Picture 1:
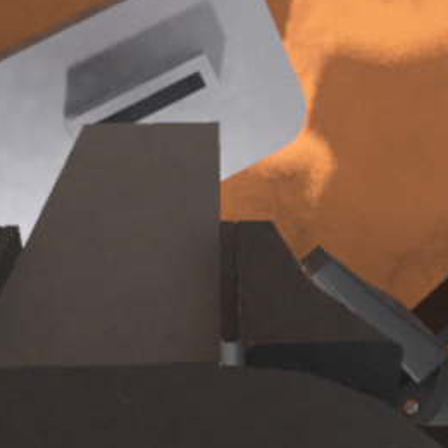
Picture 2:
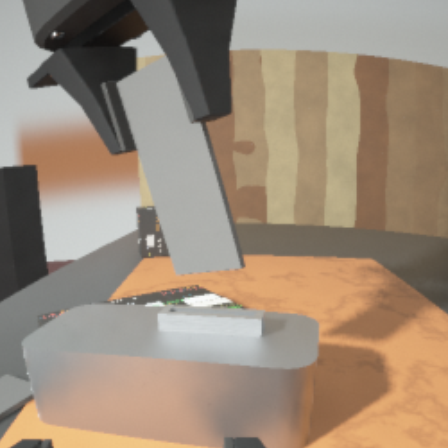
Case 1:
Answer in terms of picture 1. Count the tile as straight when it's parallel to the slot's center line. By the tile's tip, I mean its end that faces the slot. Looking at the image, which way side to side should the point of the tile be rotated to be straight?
Left
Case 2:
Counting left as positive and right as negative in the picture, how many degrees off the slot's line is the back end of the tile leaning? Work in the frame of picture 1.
11°
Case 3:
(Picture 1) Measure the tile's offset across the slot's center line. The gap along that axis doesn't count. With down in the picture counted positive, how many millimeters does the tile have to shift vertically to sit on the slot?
-1.3 mm
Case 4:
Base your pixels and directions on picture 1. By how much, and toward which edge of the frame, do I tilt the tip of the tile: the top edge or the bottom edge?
8° toward the bottom edge
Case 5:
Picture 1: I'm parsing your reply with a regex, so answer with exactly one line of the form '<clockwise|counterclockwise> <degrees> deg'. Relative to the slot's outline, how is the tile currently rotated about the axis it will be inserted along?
clockwise 23 deg
